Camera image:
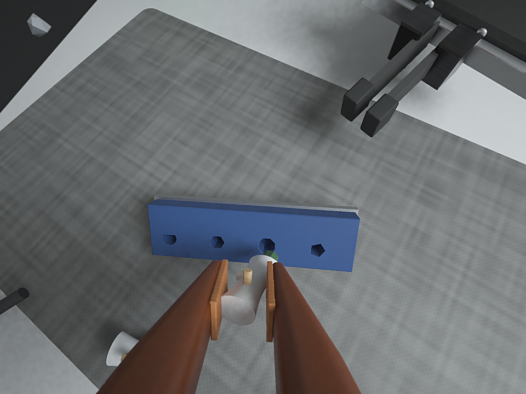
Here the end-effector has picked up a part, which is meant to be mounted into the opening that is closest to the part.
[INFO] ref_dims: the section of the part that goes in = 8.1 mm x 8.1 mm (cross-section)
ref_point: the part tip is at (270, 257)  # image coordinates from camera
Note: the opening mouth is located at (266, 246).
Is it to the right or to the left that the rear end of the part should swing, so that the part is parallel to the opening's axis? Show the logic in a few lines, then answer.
Tip at (270, 257)
30 mm back along its center line: (249, 289)
If it were straight, that would be at (265, 293)
The difference has a component of 17.0 px to the left
At about 2.34 px/mm, that's 17.0 / 2.34 = 7.3 mm
Its rear end leans asin(7.3 / 30) = 14° that way, so its tip points to the right
So: Right

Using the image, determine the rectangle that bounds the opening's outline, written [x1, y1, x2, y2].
[258, 238, 274, 253]

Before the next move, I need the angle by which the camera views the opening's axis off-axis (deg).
28

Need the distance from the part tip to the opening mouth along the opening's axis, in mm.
9.7

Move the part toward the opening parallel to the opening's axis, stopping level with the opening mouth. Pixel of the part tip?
(272, 248)

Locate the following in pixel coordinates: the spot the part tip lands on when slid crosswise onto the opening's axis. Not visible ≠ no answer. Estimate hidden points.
(264, 254)
